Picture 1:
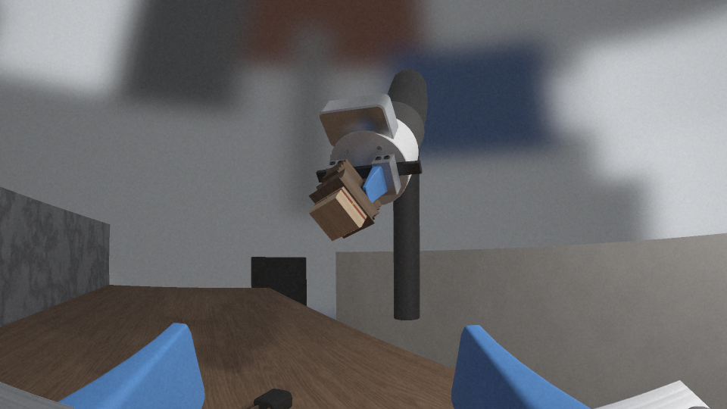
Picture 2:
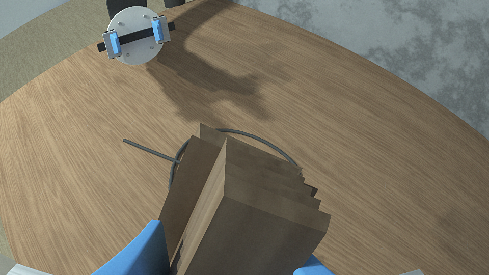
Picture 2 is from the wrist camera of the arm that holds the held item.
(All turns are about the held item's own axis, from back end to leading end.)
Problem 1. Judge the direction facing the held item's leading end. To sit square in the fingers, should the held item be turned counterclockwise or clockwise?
clockwise
